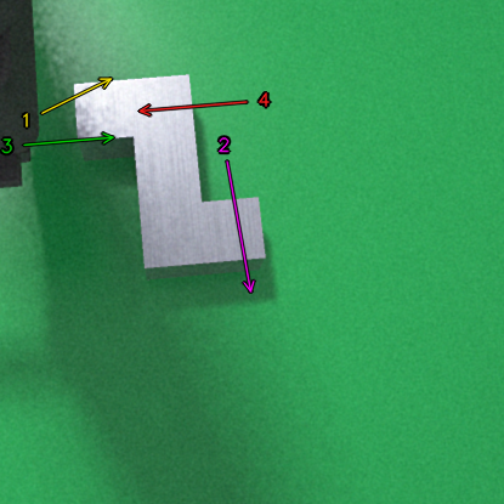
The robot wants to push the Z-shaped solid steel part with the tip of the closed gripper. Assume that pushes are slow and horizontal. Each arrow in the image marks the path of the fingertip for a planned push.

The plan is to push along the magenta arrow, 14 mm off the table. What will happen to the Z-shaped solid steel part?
It slides, and turns clockwise by about 35° (seen from above).
